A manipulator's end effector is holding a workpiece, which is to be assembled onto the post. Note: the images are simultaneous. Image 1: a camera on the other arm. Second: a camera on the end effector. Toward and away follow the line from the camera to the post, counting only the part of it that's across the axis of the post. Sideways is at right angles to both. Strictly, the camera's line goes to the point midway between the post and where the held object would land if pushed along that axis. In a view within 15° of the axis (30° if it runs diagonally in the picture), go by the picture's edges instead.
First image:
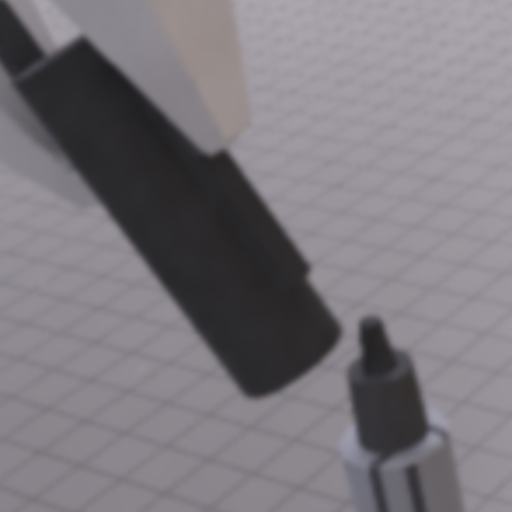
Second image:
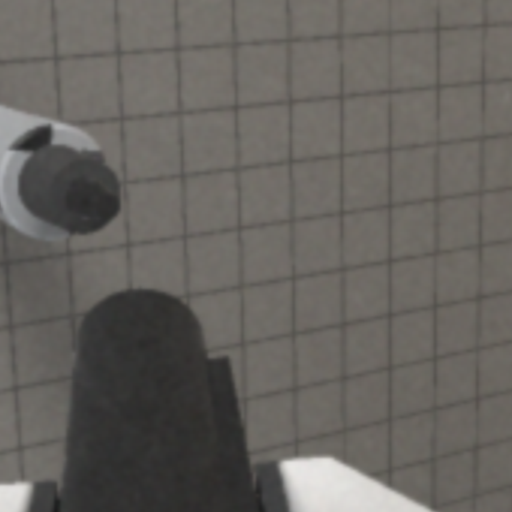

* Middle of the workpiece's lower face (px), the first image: (295,363)
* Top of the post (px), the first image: (369,320)
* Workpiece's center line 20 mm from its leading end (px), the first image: (199,232)
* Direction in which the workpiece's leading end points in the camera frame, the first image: [0.52, 0.81, 0.29]
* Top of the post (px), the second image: (108,206)
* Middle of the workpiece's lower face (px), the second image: (140,346)
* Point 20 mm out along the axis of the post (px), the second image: (188,242)
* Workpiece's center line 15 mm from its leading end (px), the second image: (142,417)
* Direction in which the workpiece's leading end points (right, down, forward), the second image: [0.01, -0.34, 0.94]
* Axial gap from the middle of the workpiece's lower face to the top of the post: 3.0 mm
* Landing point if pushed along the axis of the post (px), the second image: (129,339)
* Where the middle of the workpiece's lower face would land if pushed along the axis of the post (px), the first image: (300,383)
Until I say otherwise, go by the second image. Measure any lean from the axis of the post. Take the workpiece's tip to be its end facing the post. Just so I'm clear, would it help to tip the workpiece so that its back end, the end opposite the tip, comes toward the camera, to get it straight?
No
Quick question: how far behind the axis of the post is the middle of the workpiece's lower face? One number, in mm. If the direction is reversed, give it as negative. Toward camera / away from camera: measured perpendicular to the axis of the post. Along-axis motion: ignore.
10.7
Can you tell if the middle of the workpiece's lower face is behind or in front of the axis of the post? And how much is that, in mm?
10.7 mm behind
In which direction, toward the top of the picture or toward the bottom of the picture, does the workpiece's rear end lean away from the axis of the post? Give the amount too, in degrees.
20° down
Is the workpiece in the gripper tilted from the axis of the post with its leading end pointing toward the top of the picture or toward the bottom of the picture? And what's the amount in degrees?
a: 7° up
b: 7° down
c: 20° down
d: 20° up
d
